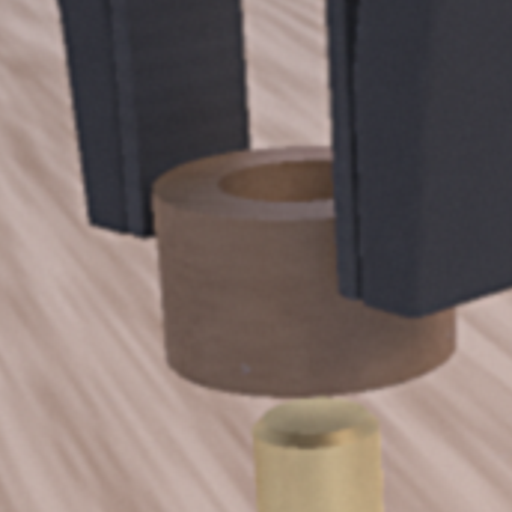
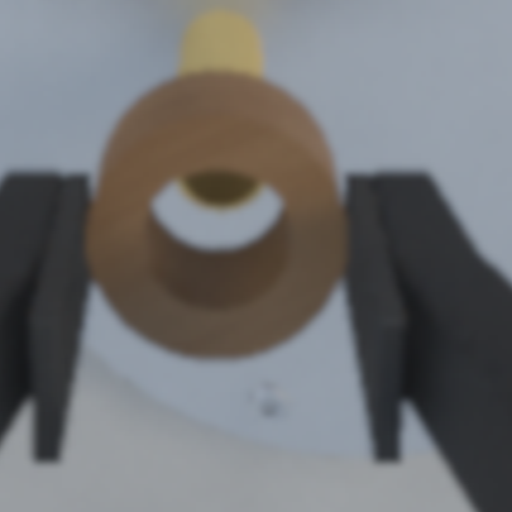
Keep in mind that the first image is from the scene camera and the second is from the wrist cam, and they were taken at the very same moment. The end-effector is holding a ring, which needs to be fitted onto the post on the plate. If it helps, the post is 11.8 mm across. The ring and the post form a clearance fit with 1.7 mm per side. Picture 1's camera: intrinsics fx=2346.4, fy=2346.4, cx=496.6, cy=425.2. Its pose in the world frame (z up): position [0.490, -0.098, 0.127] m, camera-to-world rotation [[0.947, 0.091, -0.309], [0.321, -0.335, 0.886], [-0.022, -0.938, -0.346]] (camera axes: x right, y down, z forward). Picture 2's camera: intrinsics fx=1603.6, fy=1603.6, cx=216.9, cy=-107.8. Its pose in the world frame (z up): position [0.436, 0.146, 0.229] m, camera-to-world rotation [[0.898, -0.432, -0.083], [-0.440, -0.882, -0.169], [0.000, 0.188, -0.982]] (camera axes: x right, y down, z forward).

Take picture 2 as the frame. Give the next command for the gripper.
It's lined up and straight, so guide it straight on.
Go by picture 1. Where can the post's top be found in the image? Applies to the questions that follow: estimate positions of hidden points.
(315, 415)
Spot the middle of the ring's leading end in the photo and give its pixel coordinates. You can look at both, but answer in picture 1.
(312, 350)
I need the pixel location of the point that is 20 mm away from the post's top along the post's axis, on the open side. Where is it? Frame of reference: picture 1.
(304, 204)
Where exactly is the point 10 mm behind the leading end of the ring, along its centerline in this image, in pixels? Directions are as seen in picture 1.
(306, 244)
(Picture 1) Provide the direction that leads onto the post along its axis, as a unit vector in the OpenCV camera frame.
[0.02, 0.94, 0.35]
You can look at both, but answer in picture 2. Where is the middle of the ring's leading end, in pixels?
(217, 183)
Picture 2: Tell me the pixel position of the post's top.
(221, 167)
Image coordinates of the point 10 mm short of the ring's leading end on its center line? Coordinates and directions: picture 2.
(217, 218)
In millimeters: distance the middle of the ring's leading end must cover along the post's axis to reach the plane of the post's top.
6.1 mm
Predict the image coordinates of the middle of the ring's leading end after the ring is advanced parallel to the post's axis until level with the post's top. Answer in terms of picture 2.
(217, 163)
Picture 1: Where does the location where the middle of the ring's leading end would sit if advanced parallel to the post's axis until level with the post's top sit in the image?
(315, 413)
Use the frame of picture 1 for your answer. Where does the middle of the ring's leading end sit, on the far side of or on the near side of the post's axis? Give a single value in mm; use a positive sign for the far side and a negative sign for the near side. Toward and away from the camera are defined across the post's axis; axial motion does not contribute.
0.6
